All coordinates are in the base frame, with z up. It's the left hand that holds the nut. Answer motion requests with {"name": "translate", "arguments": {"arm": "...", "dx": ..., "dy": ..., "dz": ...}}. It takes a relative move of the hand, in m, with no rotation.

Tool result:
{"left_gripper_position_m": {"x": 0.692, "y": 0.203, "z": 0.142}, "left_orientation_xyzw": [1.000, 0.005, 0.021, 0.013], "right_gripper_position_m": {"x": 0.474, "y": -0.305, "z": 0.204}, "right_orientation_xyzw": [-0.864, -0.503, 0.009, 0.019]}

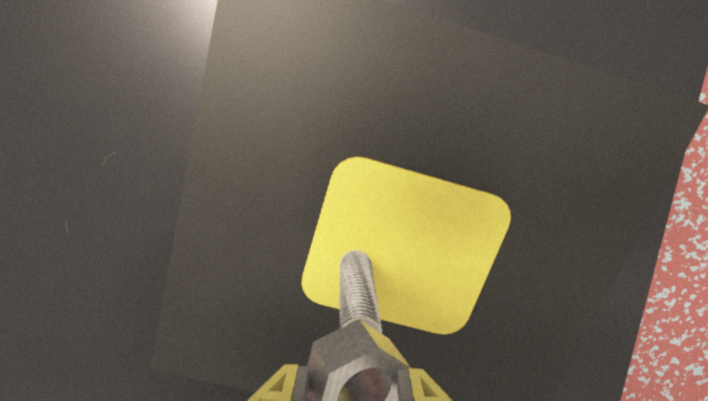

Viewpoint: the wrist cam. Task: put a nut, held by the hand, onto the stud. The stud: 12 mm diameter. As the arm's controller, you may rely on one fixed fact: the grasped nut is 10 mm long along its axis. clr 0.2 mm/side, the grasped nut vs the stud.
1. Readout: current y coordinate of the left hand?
0.203 m
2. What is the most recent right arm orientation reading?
[-0.864, -0.503, 0.009, 0.019]
